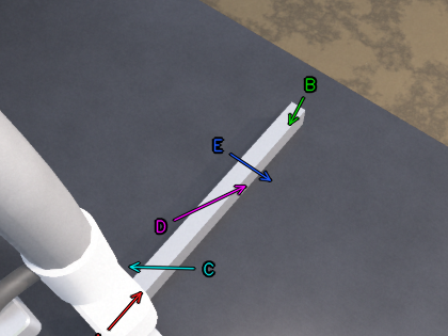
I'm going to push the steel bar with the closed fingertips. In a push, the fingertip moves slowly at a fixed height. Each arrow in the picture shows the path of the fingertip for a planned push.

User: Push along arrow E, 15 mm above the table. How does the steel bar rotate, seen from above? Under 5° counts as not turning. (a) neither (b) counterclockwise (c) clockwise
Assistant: c
